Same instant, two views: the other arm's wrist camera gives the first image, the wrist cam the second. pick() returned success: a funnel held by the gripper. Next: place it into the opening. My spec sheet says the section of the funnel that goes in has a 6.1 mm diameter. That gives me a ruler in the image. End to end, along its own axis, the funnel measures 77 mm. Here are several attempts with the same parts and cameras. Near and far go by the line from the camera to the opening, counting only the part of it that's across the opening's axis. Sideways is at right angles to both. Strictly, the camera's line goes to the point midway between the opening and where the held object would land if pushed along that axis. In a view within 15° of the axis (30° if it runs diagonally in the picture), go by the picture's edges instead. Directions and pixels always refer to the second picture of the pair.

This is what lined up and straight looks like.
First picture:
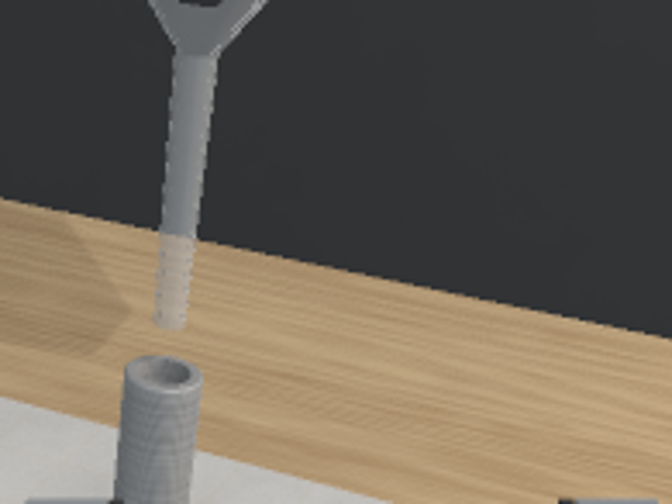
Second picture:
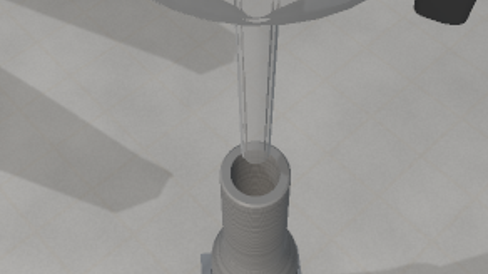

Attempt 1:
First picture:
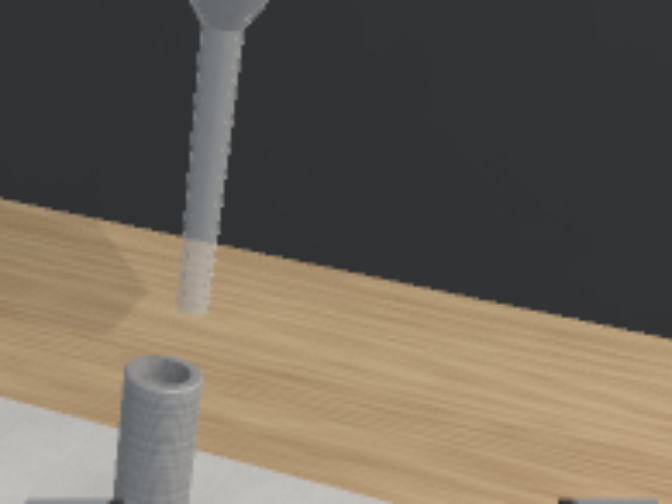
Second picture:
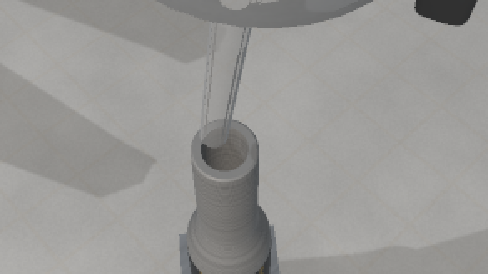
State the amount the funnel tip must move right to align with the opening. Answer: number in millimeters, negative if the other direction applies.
1.8
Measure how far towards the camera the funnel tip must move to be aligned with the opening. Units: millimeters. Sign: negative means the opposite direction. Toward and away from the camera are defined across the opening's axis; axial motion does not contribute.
-2.9
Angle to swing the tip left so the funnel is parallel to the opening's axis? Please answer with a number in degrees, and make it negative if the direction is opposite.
-6
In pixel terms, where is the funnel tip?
(213, 134)
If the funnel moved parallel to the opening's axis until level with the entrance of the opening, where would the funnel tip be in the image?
(215, 164)

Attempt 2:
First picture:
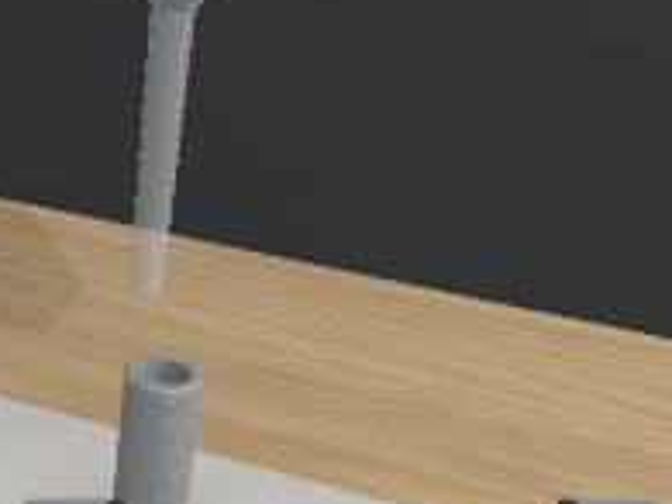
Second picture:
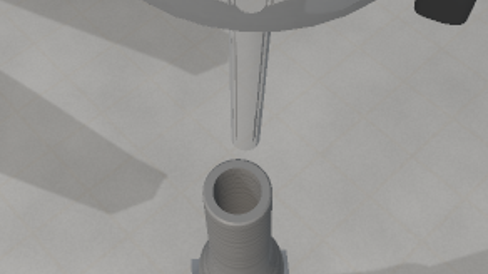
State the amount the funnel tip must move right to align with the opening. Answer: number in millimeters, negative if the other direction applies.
-1.8
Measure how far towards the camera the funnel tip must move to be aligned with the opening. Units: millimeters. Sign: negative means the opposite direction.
3.7
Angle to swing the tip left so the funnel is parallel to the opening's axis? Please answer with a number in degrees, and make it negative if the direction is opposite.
-2
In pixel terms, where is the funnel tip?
(245, 137)
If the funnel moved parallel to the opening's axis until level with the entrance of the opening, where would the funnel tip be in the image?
(246, 171)

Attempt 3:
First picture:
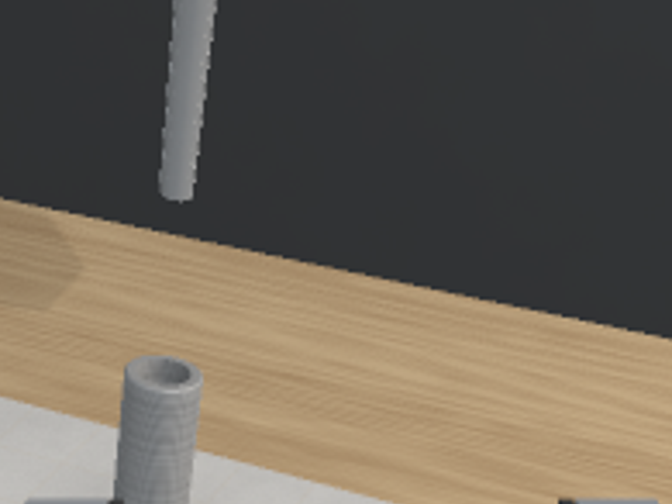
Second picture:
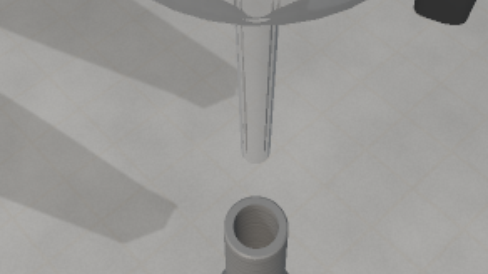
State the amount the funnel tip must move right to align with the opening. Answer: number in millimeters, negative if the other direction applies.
0.2
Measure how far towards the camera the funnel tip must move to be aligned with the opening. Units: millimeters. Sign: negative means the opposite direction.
1.1
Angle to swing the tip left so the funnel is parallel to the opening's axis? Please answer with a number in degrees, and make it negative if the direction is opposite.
0
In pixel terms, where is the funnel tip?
(255, 150)
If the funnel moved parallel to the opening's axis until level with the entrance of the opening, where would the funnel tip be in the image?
(254, 220)

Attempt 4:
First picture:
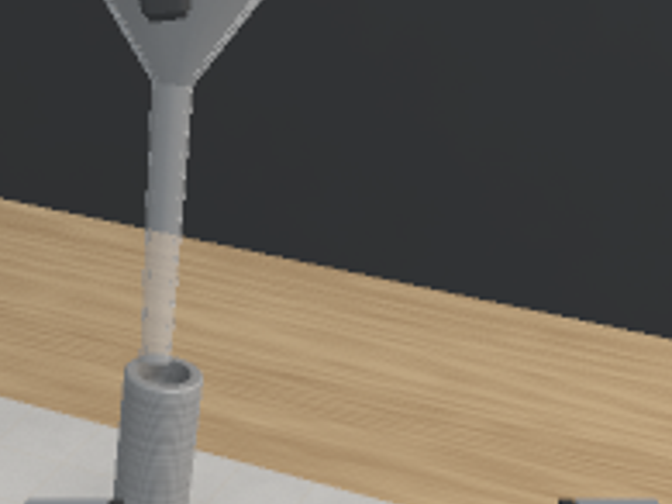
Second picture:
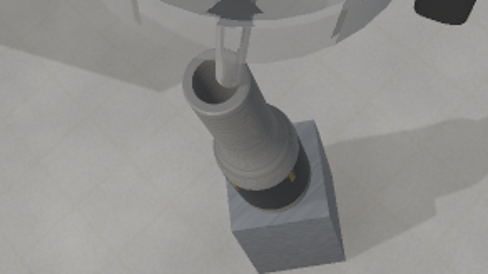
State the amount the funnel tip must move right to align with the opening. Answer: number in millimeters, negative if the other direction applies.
-2.6
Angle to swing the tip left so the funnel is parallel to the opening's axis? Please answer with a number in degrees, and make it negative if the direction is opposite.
-10
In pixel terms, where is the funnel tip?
(229, 74)
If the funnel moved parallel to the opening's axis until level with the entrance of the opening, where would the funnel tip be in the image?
(230, 75)
